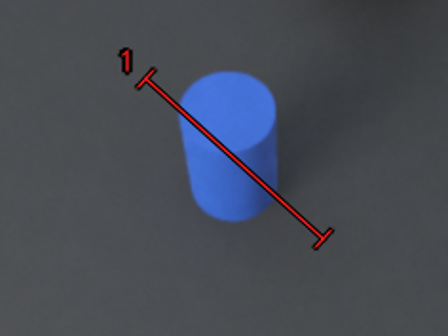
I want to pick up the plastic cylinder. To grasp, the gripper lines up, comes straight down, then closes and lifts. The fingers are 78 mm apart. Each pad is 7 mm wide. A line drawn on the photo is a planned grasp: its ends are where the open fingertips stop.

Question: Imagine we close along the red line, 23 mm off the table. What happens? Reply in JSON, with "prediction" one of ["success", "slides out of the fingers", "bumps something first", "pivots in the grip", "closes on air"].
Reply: {"prediction": "success"}
